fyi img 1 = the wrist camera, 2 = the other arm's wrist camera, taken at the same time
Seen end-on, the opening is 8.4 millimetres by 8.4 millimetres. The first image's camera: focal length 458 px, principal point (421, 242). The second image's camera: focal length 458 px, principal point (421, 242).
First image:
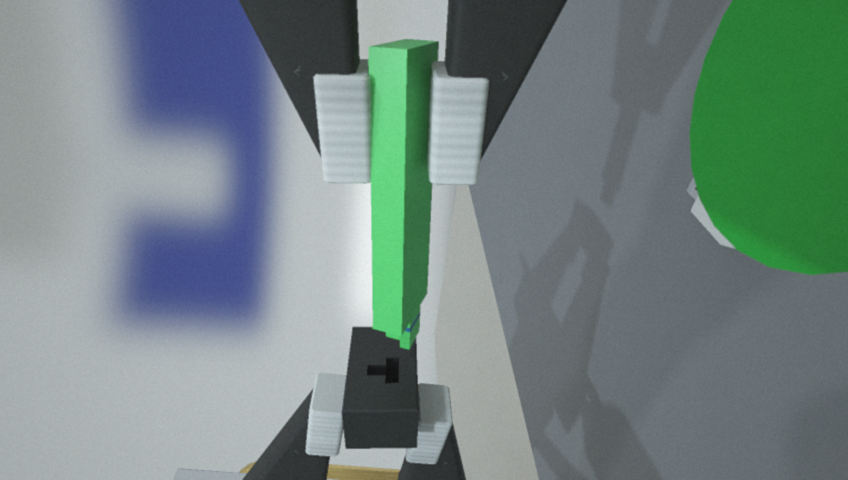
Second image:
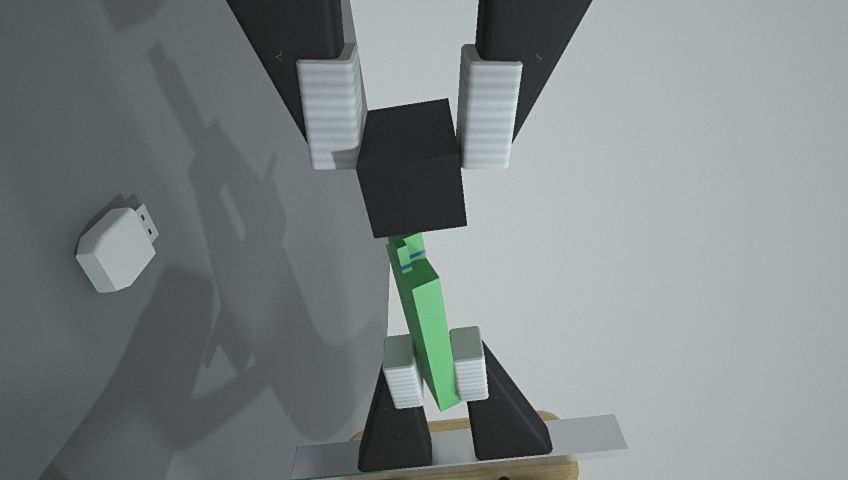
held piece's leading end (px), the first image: (401, 337)
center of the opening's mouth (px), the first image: (383, 370)
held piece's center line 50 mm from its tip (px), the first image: (404, 145)
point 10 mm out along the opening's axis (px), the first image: (382, 343)
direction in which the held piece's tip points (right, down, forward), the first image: [-0.04, 0.87, 0.48]
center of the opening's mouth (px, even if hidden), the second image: (418, 201)
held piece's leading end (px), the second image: (405, 234)
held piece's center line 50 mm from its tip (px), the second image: (432, 354)
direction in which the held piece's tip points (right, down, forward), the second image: [-0.14, -0.73, -0.67]
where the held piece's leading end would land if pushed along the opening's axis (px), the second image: (398, 199)
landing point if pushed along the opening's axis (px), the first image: (400, 363)

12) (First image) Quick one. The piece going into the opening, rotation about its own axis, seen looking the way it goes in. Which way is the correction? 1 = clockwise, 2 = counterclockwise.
2

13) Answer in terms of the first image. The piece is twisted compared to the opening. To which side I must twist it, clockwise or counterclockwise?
Counterclockwise

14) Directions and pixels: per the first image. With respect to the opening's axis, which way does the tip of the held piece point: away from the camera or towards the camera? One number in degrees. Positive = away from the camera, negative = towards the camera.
-6

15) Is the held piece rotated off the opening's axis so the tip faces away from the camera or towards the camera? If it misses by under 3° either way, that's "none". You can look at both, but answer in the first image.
towards

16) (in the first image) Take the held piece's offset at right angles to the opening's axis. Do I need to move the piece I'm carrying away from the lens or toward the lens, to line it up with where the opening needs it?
I need to move it toward the lens.

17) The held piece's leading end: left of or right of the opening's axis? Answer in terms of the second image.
left
